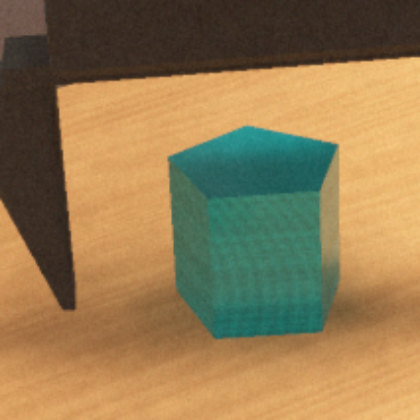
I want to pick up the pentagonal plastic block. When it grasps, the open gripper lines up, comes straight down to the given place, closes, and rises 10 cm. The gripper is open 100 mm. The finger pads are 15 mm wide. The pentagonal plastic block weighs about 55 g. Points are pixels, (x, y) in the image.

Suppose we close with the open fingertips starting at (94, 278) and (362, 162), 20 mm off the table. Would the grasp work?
Yes
